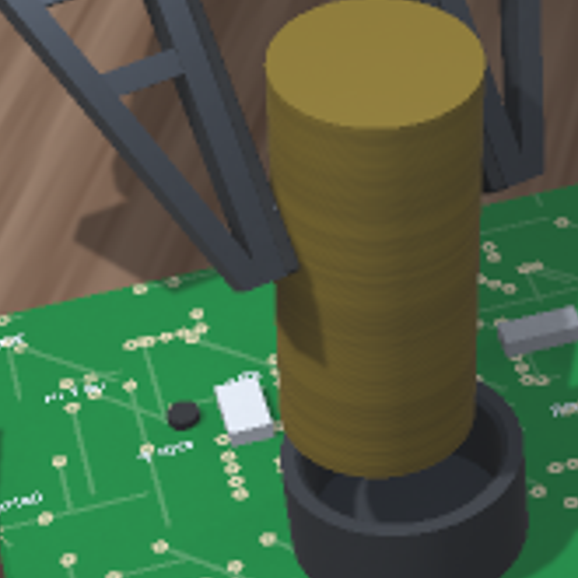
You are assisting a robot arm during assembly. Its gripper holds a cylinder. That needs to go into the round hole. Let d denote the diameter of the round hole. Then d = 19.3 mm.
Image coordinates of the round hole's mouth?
[401, 447]
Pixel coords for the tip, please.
[377, 406]
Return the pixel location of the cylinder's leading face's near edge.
[384, 477]
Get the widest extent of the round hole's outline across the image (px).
201 px
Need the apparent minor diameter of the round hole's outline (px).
138 px
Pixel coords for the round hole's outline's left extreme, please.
[301, 458]
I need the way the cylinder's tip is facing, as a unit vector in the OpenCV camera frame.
[0.00, 0.77, 0.64]
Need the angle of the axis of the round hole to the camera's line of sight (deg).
47°
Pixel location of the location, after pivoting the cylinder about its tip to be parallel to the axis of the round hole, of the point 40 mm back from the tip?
[338, 62]
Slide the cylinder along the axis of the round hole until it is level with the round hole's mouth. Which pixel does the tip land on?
[380, 437]
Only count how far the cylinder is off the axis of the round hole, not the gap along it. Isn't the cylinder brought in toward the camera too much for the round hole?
No
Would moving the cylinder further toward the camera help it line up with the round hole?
Yes
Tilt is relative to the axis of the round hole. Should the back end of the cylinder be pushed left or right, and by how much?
Left, 4°
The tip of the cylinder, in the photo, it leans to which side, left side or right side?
left
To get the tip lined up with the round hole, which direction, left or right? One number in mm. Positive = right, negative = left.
1.9
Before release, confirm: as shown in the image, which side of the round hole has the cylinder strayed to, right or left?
Left
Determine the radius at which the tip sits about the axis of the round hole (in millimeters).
2.5 mm
